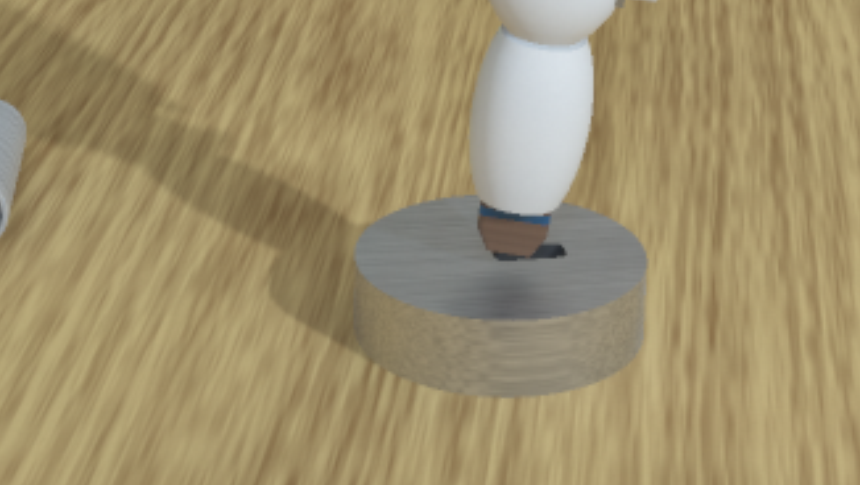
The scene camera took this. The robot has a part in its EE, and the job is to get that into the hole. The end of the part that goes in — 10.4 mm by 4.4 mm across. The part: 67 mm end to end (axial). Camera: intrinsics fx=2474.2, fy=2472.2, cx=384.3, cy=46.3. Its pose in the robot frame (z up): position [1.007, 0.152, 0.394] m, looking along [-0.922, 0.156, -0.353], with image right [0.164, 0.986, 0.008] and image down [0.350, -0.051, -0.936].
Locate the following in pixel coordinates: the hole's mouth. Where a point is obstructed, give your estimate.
(528, 252)

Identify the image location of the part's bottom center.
(508, 249)

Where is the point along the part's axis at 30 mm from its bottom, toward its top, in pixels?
(538, 66)

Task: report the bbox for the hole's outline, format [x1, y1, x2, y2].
[489, 242, 568, 261]

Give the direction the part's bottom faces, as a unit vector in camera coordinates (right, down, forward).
[-0.12, 0.90, 0.42]

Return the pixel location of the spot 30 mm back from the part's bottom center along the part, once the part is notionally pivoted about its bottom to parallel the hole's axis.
(514, 58)

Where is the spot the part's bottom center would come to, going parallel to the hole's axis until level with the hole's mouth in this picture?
(508, 266)

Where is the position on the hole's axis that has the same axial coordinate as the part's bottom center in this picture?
(529, 234)

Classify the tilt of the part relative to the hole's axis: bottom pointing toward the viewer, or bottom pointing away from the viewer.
Away

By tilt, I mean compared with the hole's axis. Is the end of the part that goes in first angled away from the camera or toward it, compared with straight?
away

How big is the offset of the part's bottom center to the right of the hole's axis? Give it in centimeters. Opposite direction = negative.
-0.30

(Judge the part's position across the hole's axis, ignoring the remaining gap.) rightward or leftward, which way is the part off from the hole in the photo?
leftward

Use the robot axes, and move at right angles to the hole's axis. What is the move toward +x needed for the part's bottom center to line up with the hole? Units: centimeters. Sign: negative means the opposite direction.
-0.45

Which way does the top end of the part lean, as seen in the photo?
Right

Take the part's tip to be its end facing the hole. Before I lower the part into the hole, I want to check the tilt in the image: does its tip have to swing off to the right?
Yes

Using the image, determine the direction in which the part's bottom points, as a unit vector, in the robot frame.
[-0.10, -0.10, -0.99]

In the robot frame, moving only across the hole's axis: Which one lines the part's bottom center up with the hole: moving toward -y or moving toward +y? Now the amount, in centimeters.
+y, 0.41 cm

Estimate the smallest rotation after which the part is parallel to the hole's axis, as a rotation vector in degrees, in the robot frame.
[6, -6, 0]

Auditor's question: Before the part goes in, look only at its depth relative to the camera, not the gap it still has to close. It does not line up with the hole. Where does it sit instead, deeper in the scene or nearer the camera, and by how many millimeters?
Nearer the camera, 5.3 mm

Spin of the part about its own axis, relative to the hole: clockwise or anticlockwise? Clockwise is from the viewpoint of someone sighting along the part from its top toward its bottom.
Clockwise

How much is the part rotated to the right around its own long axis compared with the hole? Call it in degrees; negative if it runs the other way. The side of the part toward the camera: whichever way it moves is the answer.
-15

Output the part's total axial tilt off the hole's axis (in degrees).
8°
